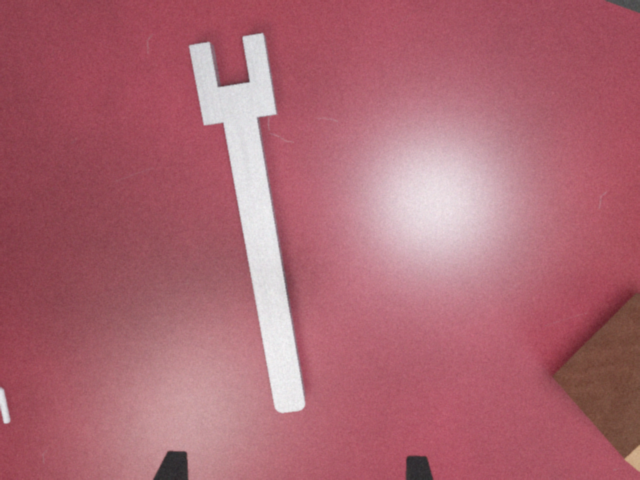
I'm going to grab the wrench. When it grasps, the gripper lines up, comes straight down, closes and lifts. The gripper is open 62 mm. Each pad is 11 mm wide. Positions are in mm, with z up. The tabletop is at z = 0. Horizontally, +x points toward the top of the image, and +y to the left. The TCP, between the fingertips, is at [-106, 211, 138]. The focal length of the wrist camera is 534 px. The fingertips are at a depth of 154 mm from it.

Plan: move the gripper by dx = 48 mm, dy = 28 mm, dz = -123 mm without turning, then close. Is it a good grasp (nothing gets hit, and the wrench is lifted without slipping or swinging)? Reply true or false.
false

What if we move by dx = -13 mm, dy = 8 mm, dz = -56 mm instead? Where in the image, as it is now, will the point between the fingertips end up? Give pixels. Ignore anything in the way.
[286, 408]

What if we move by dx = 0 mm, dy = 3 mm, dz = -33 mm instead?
[295, 407]
